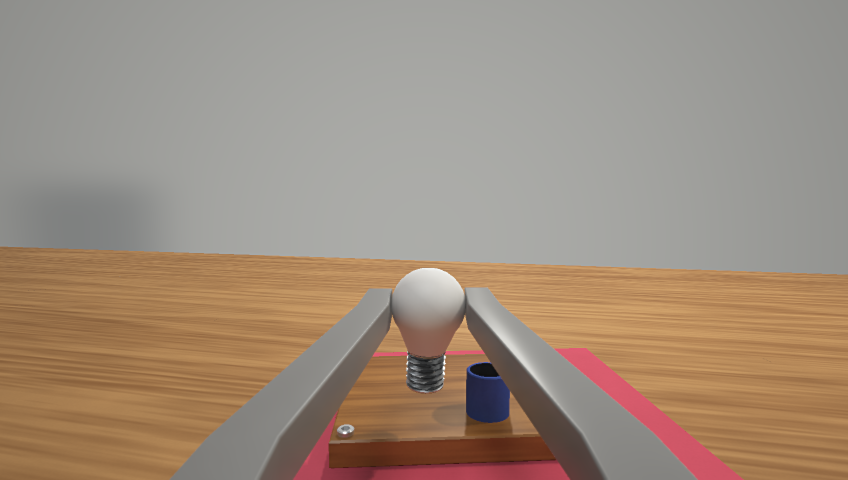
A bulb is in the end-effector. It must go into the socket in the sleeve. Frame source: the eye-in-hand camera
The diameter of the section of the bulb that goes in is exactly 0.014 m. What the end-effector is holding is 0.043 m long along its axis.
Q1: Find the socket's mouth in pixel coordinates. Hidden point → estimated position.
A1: (488, 369)

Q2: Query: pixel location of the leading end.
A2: (424, 384)

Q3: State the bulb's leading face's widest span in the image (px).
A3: 37 px

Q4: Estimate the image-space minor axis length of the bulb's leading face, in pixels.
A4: 18 px

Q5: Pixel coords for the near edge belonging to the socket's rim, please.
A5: (489, 377)

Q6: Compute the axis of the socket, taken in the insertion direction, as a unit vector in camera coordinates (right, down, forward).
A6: [0.00, 0.99, 0.10]

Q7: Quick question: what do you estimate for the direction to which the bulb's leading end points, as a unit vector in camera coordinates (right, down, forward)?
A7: [-0.04, 0.98, 0.18]

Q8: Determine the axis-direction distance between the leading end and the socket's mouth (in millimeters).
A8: 1.7 mm

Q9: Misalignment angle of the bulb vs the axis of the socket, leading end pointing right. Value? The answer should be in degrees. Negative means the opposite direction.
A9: -3

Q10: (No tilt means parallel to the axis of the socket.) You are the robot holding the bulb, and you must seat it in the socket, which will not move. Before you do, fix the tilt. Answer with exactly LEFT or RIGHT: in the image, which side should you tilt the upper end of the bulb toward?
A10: LEFT

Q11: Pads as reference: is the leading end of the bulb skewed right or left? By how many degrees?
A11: left, 3°

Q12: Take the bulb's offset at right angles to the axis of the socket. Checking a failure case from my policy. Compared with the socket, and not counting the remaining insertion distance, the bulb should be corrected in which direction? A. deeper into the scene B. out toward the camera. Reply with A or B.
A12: A

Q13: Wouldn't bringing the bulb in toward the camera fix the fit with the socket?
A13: No

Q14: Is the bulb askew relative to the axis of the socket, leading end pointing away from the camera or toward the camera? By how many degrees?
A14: away, 4°
